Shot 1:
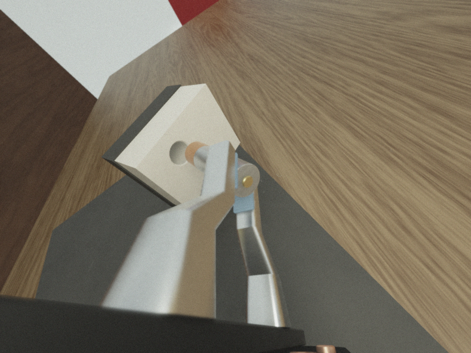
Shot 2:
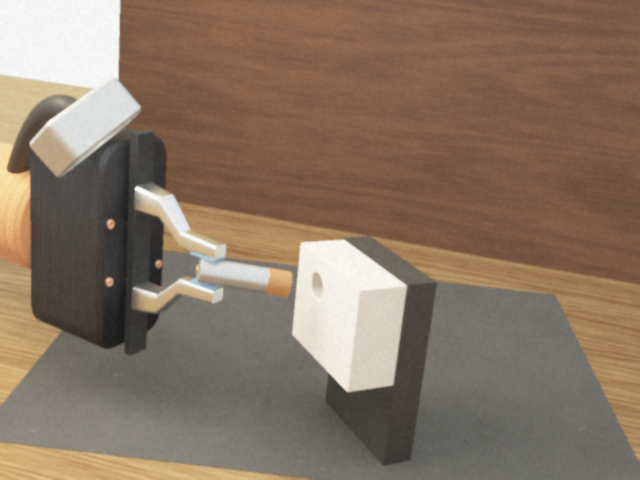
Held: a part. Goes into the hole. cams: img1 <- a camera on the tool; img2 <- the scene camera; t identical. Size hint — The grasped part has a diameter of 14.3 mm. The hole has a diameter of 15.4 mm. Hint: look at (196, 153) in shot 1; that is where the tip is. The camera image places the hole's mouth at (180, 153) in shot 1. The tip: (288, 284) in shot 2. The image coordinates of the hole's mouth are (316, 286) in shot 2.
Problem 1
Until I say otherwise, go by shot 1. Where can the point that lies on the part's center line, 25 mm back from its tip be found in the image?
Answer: (216, 164)
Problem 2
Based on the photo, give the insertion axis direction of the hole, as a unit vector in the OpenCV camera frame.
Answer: [-0.77, -0.19, 0.60]
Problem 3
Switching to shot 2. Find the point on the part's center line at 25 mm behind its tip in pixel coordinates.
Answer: (244, 277)
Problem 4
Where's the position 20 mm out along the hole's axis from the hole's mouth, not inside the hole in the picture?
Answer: (283, 289)
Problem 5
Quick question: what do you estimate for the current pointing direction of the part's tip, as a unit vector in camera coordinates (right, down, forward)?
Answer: [0.95, 0.17, 0.25]
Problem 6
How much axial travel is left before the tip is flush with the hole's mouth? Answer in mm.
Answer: 18 mm
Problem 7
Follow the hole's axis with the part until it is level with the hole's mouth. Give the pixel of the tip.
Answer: (317, 282)
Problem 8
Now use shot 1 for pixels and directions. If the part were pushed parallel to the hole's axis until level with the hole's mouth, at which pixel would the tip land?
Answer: (178, 149)
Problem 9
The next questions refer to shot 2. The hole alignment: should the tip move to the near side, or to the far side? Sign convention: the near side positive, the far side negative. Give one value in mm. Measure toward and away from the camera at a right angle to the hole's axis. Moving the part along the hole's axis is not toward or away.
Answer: -2
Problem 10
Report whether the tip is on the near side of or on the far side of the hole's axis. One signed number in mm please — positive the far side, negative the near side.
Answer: -2
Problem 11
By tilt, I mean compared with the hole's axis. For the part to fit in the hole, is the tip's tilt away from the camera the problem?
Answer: No
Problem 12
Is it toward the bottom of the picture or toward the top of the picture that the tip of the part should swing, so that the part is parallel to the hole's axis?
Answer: Up
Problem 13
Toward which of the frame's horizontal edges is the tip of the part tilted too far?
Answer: Toward the bottom edge
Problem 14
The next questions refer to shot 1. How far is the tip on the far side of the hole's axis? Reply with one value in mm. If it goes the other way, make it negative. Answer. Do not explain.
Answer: -2
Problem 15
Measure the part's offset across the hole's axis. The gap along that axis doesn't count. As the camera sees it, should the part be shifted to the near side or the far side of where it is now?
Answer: the far side
